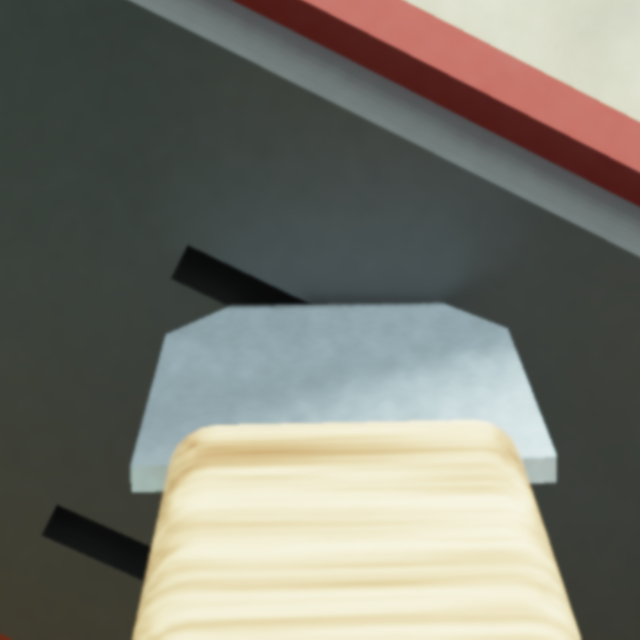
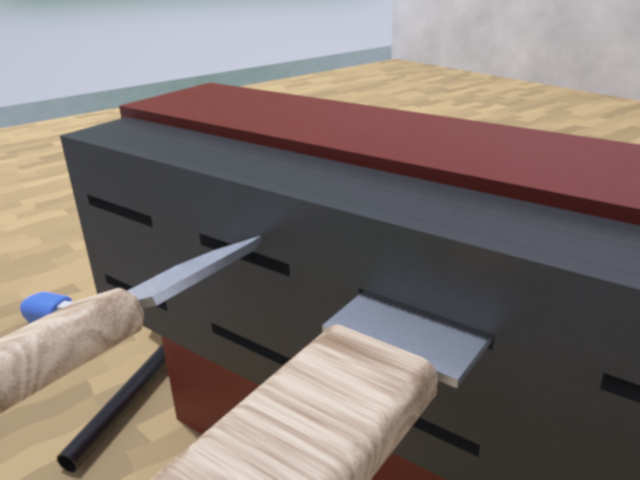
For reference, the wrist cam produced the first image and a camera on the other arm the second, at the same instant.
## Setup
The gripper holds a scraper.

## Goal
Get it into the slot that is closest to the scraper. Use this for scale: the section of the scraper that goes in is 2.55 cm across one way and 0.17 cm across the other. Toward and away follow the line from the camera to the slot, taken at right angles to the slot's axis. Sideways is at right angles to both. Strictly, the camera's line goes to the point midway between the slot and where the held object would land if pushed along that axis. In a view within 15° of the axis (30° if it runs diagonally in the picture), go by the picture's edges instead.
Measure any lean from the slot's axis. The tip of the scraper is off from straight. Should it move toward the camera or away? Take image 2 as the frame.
toward
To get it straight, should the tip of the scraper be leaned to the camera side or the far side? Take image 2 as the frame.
Lean it 2.2° to the camera side.
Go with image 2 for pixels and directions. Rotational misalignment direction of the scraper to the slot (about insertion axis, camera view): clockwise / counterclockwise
counterclockwise
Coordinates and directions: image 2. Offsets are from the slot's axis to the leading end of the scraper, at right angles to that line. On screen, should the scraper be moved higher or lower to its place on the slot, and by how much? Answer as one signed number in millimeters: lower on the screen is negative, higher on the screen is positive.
-2.2 mm
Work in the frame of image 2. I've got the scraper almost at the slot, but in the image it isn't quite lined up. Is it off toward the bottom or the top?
top
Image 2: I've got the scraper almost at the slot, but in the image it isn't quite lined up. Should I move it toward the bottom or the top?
bottom
